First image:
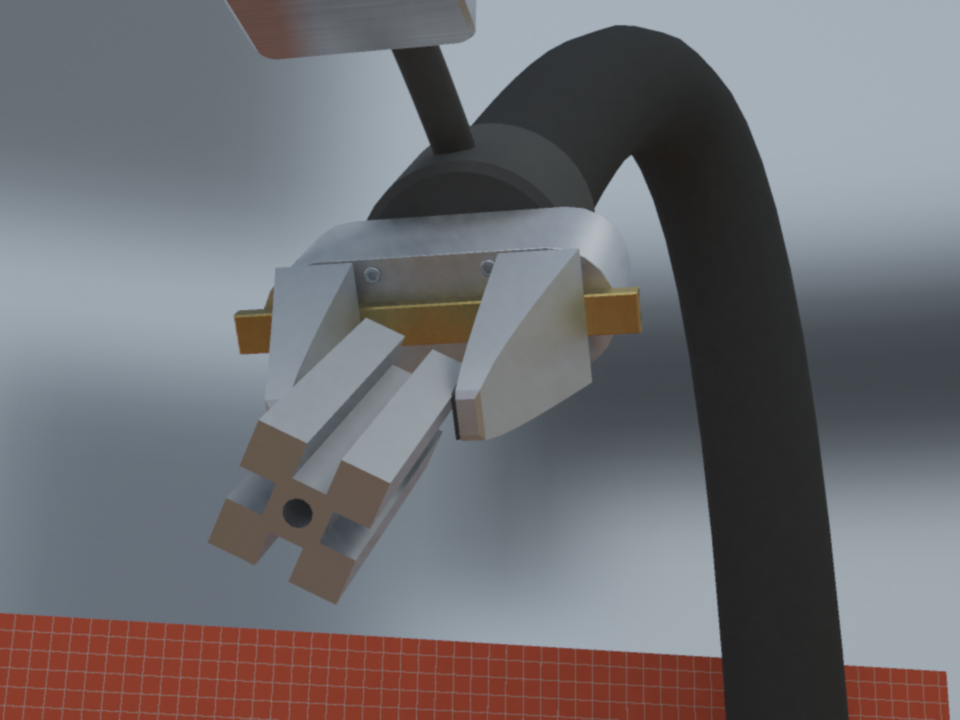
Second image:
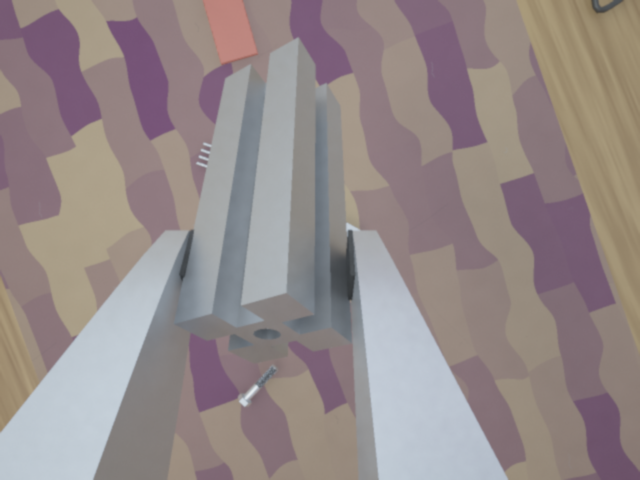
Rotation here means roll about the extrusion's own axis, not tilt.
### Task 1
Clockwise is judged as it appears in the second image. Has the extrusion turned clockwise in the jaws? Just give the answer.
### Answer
No
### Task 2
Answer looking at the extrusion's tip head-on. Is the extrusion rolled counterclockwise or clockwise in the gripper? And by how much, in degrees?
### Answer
29° clockwise
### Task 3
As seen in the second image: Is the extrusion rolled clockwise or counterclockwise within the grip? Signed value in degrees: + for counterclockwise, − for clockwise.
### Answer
29
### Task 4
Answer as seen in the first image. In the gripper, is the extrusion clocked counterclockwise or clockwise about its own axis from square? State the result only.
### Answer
Clockwise
